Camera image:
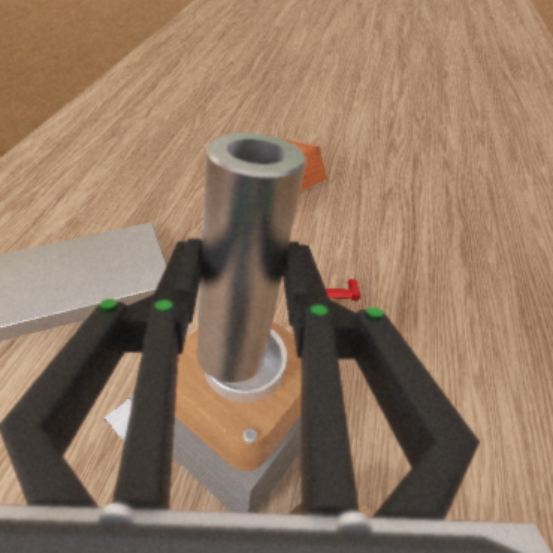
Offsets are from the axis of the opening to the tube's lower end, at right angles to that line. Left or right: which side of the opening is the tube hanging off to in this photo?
left
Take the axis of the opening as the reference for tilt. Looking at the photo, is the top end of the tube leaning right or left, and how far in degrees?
Right, 5°
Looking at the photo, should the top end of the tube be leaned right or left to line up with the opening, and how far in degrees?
Left, 5°
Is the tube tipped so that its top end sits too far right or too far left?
right
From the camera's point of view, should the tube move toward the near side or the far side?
Toward the far side.
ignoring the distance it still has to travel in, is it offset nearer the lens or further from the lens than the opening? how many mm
nearer the lens, 6.7 mm
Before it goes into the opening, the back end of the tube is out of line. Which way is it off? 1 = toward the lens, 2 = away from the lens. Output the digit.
2
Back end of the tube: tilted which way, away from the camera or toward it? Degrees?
Away from the camera, 8°
